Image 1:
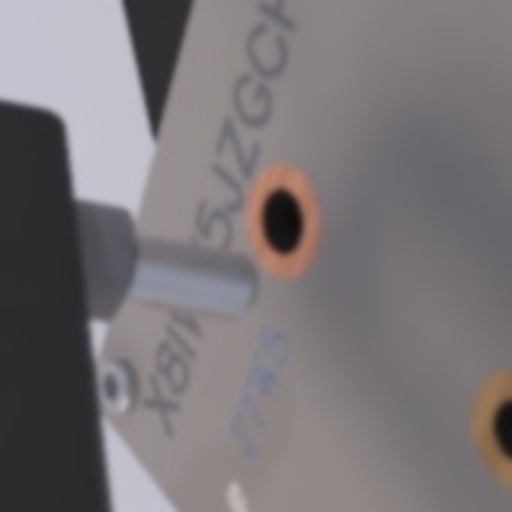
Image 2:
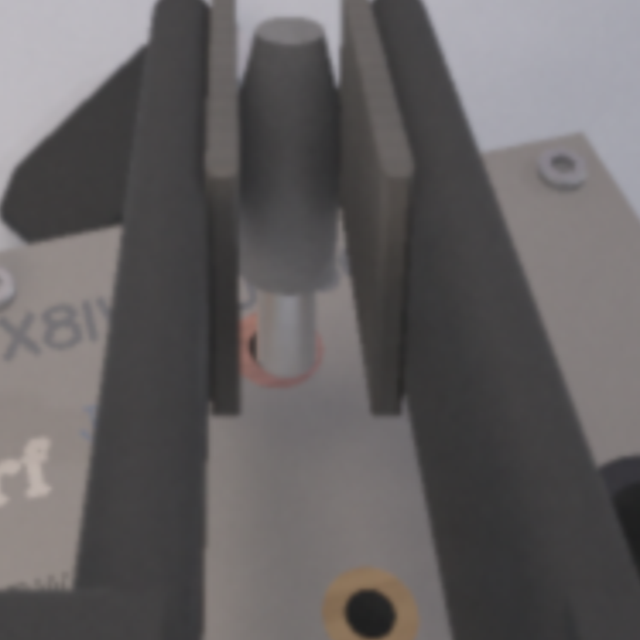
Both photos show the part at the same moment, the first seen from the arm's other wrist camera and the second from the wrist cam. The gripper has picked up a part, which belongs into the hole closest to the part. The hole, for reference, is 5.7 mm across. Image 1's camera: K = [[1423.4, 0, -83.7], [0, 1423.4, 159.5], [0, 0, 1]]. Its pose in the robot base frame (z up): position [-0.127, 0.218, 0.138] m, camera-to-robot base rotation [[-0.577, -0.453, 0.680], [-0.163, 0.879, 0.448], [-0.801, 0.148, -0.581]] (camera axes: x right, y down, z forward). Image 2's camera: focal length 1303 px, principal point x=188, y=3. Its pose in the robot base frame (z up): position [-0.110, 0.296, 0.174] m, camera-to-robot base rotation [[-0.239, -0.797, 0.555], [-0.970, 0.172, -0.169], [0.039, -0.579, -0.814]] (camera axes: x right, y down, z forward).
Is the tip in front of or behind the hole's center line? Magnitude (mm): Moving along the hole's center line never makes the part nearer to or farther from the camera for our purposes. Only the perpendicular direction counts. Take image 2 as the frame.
7 mm in front
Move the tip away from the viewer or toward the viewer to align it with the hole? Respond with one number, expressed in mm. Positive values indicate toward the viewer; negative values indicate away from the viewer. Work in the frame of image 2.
-7
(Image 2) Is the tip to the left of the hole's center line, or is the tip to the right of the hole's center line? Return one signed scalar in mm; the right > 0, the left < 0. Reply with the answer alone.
1
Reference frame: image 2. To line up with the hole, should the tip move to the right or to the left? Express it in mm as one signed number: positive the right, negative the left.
-1
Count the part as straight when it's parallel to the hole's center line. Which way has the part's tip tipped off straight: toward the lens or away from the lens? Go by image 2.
Toward the lens, by 18.8°.
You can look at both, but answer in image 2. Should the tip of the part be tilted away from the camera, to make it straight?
Yes
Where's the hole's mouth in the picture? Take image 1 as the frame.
x=282, y=221
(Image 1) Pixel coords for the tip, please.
x=247, y=288
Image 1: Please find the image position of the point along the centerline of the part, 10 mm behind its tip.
x=126, y=266
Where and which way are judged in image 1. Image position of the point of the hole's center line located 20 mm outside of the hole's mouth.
x=74, y=234
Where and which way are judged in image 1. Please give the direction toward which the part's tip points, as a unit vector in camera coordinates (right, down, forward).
[0.97, 0.18, 0.16]
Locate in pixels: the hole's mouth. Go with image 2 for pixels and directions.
x=276, y=347
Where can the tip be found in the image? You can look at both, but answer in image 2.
x=286, y=365
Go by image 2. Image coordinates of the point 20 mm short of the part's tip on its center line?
x=288, y=180
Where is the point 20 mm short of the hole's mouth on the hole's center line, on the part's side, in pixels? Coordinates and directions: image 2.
x=281, y=222
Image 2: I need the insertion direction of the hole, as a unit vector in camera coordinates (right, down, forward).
[0.02, 0.75, 0.66]
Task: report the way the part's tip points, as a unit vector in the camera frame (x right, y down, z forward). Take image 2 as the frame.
[0.02, 0.93, 0.38]
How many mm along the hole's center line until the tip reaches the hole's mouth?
8 mm
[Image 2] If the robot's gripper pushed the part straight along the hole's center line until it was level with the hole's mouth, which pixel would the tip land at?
x=283, y=410
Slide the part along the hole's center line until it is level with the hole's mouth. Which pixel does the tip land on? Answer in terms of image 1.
x=328, y=281
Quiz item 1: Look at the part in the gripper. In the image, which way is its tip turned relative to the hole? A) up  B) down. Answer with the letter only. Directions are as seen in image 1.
B
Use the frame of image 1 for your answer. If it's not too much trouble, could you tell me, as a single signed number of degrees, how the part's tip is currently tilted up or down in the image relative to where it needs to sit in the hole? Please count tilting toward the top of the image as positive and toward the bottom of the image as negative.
-13.9°
